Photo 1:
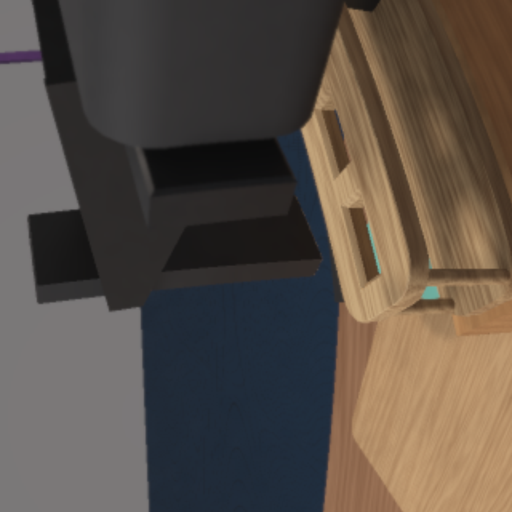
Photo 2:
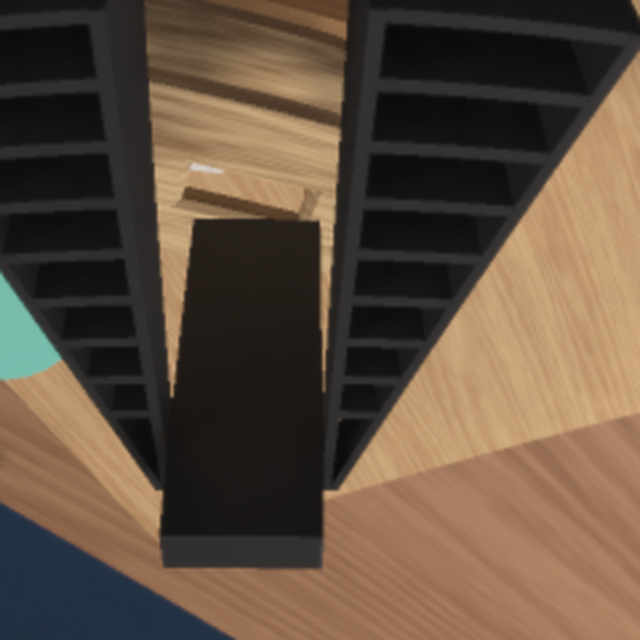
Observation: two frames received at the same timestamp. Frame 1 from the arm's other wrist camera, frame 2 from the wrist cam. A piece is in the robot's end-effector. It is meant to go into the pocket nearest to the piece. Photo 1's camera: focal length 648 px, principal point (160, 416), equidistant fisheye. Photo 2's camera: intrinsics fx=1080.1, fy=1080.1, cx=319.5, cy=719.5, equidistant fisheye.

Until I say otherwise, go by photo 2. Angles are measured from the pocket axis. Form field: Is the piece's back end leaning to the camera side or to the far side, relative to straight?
The back end leans 2° to the far side.
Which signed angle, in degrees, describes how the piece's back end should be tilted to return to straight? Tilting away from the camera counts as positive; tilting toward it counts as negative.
-2°
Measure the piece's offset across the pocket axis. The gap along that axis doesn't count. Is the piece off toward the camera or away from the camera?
toward the camera
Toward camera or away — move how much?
6.5 mm away from the camera.
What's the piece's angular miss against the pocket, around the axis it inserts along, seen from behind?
16 degrees counterclockwise
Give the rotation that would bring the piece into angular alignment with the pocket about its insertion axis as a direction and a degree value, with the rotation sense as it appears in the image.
clockwise 16 deg
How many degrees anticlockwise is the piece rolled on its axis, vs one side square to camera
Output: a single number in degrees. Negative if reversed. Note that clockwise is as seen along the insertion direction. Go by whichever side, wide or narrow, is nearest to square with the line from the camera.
2
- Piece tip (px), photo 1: (305, 234)
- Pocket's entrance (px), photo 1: (360, 238)
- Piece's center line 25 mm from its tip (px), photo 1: (223, 239)
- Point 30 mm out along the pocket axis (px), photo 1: (272, 240)
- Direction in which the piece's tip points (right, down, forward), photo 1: [0.97, -0.14, 0.18]
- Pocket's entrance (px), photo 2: (245, 198)
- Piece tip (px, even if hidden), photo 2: (257, 233)
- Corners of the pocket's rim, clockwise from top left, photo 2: (191, 165), (311, 194), (297, 230), (180, 202)
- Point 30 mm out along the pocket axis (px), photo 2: (238, 281)
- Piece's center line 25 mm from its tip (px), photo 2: (252, 317)
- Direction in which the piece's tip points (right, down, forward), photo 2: [-0.01, -0.89, 0.45]
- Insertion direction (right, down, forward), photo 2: [0.00, -0.87, 0.49]
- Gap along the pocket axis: 22.5 mm
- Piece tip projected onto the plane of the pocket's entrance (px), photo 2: (261, 173)
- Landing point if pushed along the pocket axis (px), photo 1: (371, 233)
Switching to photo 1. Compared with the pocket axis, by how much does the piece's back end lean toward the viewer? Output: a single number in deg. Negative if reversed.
-1
